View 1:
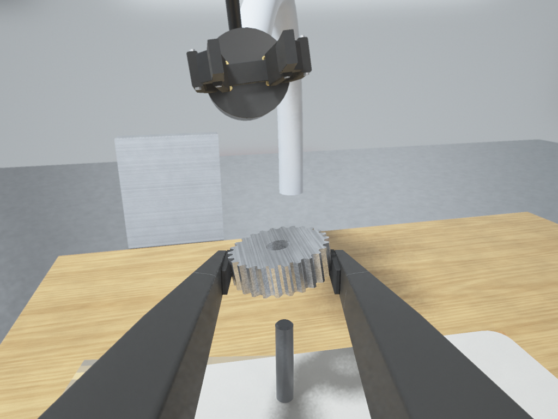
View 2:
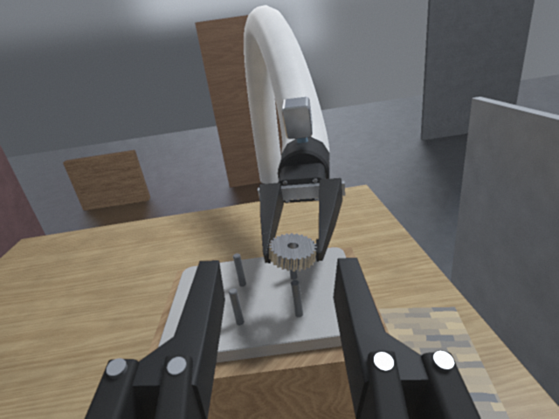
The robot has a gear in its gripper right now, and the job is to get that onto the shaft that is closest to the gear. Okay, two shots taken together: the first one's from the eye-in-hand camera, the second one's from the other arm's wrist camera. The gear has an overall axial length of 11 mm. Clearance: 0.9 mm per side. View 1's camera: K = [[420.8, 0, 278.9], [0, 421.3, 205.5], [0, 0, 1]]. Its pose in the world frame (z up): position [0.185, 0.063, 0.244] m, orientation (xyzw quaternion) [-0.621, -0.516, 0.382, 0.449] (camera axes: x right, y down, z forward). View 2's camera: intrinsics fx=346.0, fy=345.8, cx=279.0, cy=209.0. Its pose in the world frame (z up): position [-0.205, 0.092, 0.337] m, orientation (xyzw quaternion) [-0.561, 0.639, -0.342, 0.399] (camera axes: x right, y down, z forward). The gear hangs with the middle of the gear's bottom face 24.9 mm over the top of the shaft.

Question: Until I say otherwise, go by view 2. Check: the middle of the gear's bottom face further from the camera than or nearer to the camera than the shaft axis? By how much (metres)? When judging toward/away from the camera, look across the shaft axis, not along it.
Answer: 0.0024 m further

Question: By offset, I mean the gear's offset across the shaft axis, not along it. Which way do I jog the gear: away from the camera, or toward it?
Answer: toward

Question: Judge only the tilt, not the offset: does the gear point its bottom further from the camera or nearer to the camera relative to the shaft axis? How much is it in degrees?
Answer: 1 degree further

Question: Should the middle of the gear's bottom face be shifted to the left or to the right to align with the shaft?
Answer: left

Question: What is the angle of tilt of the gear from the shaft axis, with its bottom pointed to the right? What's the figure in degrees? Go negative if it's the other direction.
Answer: -8

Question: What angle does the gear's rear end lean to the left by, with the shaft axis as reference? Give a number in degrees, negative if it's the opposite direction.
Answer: -8
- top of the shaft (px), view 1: [284, 323]
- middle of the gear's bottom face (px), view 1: [282, 271]
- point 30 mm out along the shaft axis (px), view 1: [283, 257]
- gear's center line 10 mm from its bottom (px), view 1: [278, 248]
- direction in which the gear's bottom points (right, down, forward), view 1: [0.16, 0.94, 0.30]
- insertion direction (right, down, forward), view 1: [0.01, 0.95, 0.30]
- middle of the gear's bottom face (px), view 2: [292, 256]
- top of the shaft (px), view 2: [294, 282]
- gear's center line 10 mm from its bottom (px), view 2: [292, 247]
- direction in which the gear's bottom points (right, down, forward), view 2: [-0.02, 0.88, 0.47]
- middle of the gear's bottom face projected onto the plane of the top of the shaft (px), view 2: [295, 280]
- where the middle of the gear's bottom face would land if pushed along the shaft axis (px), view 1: [283, 326]

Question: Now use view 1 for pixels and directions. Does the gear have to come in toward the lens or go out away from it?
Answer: out

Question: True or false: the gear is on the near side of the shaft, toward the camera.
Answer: True
